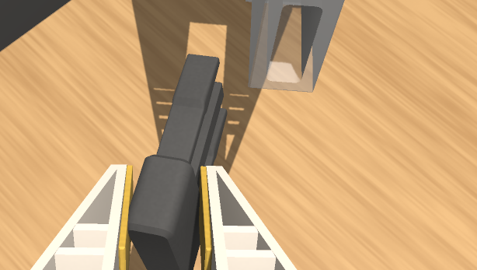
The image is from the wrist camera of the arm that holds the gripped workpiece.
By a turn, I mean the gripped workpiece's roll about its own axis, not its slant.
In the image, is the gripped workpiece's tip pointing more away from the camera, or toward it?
away

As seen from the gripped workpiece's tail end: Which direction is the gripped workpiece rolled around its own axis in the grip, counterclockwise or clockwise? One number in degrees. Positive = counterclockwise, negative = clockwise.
10
